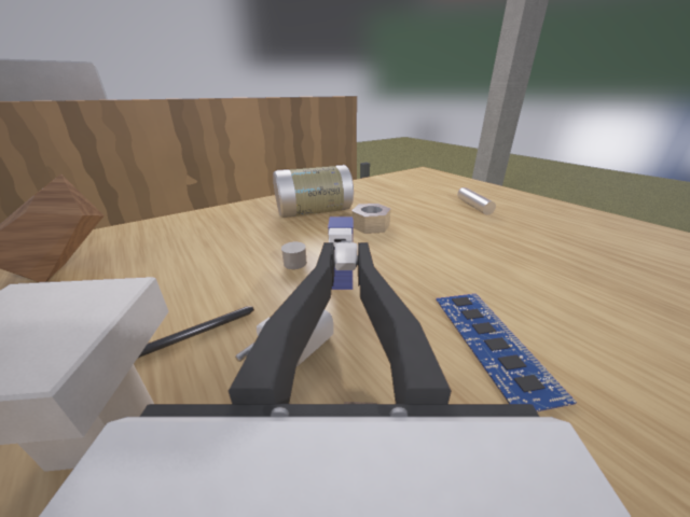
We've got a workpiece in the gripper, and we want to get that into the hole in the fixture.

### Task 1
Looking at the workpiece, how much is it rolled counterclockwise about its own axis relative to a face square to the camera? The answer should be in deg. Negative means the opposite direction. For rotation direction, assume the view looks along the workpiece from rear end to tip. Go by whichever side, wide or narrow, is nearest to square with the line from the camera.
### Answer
2.3
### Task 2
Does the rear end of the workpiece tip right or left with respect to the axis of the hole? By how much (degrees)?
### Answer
0.0°
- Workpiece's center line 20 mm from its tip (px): [346, 256]
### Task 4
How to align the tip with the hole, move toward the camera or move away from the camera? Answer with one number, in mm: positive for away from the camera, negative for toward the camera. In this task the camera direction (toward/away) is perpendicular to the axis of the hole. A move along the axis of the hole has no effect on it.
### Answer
-0.4
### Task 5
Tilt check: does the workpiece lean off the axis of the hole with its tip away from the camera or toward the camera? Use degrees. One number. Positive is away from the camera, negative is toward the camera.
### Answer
0.0
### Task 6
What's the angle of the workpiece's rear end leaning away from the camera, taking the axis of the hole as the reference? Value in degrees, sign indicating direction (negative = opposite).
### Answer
0.0
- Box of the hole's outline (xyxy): [333, 238, 346, 242]
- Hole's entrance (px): [340, 240]
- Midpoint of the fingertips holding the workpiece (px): [346, 257]
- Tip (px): [346, 242]
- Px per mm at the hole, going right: 1.5
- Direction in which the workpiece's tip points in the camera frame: [0.00, -0.49, 0.87]
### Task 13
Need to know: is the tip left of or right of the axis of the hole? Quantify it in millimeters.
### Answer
4.4 mm right
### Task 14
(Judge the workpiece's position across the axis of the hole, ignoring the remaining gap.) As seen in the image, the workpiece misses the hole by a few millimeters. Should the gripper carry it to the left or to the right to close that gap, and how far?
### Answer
To the left, 4.4 mm
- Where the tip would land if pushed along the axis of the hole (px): [346, 241]
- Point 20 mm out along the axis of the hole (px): [339, 254]
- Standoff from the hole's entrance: 1.1 mm
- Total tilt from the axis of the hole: 0.0°
